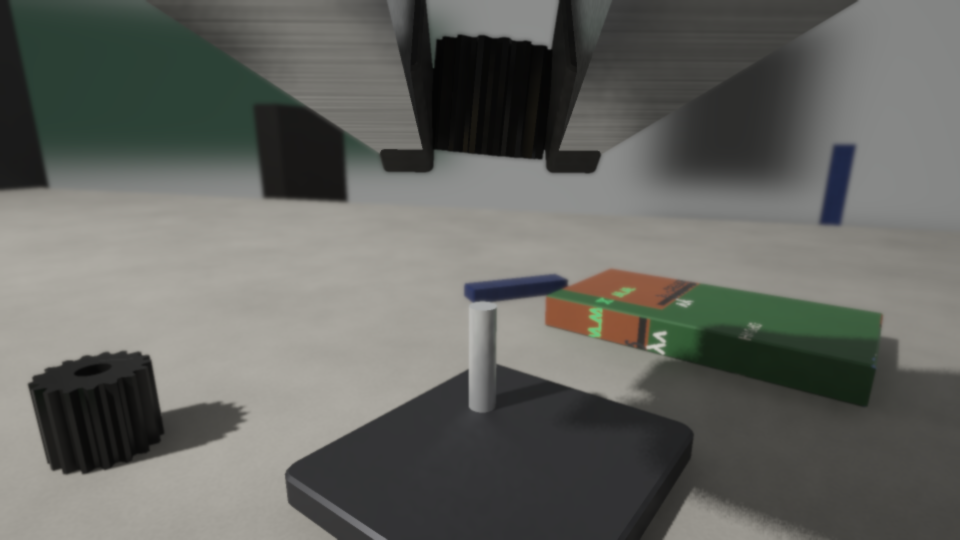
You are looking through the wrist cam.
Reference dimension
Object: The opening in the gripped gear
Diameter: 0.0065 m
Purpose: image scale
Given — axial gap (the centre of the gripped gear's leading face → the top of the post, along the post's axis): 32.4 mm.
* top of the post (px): (482,305)
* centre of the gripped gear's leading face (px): (486,154)
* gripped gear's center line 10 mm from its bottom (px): (491,96)
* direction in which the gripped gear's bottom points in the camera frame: [-0.09, 0.96, 0.26]
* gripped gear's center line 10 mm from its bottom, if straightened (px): (486,96)
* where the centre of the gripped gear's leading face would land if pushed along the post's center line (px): (484,320)

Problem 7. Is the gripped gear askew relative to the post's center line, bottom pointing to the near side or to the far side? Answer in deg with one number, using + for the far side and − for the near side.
0

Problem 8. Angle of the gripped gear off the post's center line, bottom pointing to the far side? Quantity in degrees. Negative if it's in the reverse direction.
0

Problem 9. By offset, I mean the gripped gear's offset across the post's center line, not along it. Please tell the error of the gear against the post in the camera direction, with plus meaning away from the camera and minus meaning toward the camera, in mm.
-9.2 mm

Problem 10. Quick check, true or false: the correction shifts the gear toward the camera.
False
